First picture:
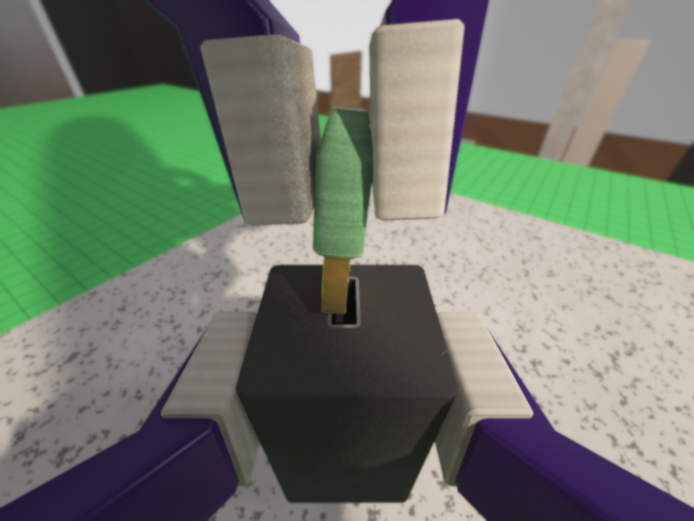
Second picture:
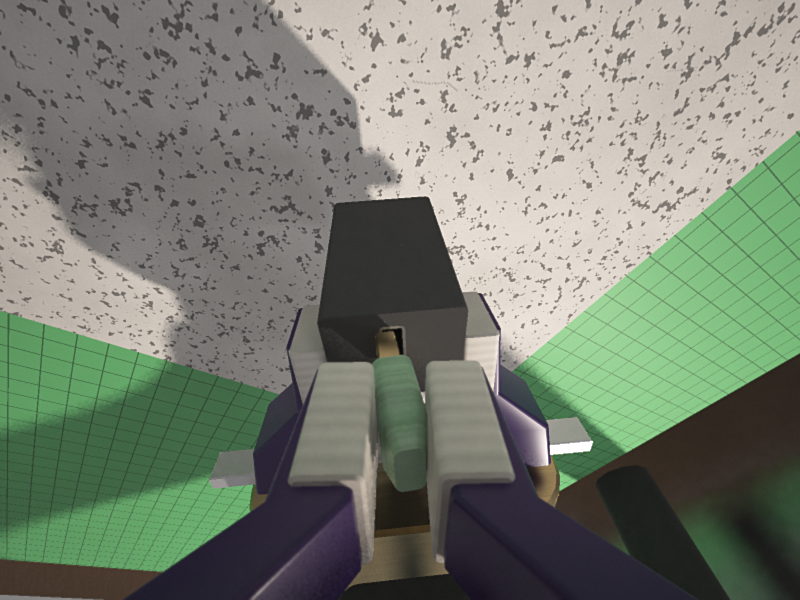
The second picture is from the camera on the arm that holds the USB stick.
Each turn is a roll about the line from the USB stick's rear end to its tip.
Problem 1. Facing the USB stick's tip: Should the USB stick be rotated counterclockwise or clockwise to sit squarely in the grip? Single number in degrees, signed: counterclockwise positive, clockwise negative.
2
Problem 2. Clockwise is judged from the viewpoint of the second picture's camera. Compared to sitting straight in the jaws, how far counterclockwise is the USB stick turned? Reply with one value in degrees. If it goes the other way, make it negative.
2
